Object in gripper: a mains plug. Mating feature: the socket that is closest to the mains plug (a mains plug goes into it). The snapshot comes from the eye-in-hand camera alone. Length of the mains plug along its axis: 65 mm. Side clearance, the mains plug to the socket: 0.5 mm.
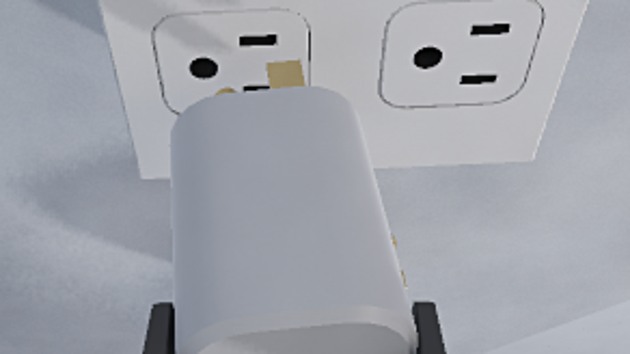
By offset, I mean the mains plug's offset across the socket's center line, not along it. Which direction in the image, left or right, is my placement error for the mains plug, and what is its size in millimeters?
Right, 4.4 mm
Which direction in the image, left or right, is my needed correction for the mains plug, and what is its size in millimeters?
Left, 4.4 mm
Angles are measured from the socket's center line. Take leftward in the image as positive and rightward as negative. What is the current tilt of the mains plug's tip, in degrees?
4°
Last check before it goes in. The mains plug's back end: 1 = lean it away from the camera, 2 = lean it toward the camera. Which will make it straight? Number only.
1
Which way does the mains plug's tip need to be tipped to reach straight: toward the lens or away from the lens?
Toward the lens, by 6°.
